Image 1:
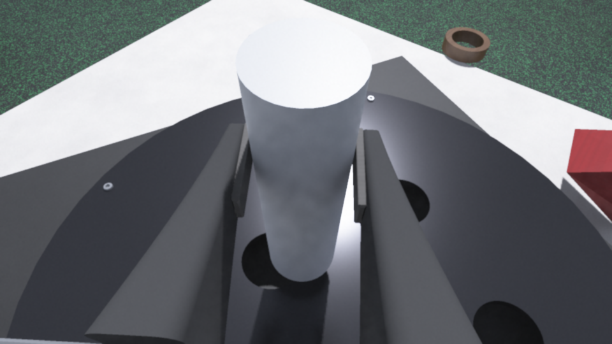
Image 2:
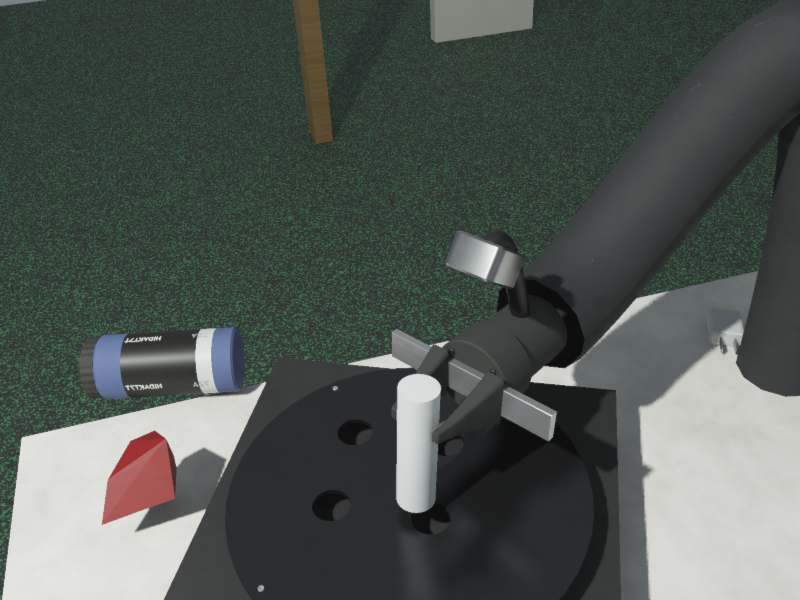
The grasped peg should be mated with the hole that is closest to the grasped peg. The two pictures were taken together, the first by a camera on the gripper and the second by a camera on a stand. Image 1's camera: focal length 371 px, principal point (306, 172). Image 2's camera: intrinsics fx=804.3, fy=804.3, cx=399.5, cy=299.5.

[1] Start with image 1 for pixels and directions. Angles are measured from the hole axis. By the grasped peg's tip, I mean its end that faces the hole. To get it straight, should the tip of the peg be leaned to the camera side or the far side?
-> Lean it 4° to the camera side.
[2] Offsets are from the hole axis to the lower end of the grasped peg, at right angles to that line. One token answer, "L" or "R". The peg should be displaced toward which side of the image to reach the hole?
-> L
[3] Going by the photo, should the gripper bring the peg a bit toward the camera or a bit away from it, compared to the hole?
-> A bit away from the camera, 1.8 mm.
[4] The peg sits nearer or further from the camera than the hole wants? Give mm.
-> Nearer, 1.8 mm.
